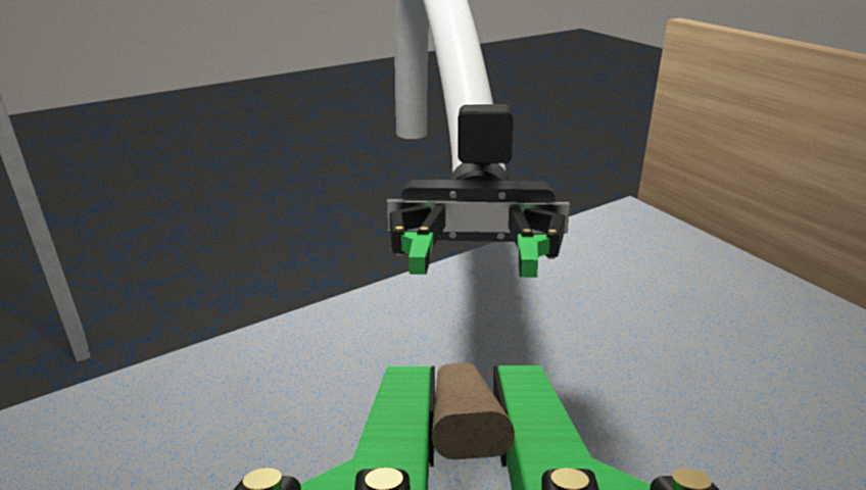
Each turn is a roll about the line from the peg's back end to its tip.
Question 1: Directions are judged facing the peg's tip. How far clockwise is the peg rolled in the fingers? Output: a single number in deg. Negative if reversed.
4

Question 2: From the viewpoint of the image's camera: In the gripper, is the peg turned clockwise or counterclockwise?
Counterclockwise

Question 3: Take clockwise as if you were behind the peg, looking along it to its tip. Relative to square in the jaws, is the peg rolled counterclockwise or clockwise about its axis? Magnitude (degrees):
4 degrees counterclockwise
